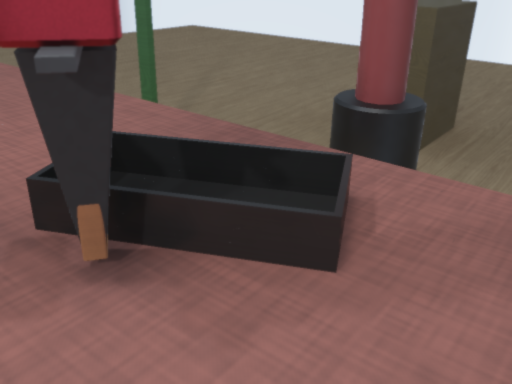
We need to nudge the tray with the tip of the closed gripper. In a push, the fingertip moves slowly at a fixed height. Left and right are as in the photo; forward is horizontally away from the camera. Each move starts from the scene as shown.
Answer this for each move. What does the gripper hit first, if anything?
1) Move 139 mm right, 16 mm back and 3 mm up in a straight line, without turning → The tray
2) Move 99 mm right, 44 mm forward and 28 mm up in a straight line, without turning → The tray
